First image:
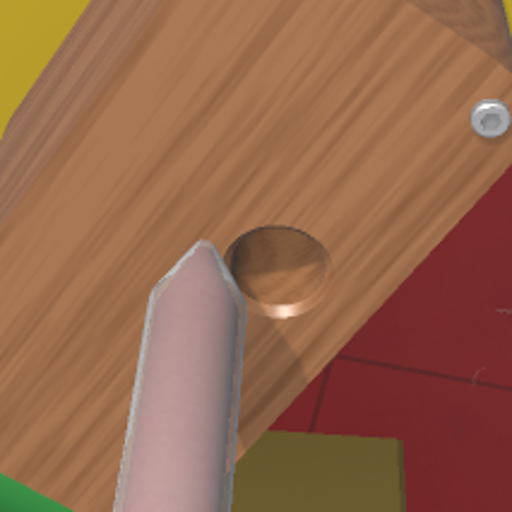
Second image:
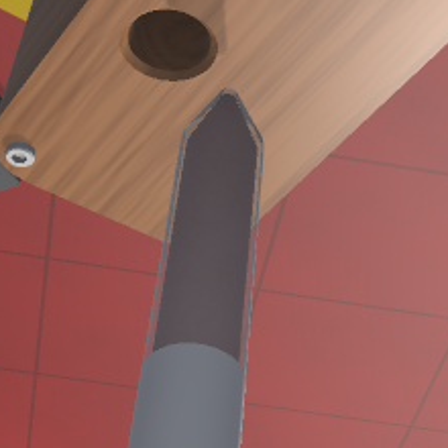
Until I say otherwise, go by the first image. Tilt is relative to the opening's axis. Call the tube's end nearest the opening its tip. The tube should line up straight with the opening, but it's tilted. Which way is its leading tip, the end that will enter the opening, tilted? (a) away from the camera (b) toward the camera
b
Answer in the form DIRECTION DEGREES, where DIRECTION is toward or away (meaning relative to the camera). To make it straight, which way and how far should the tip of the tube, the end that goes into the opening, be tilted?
away 5.1
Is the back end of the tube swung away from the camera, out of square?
Yes
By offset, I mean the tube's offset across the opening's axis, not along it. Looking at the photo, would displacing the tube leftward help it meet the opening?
No
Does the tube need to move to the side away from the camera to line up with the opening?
Yes
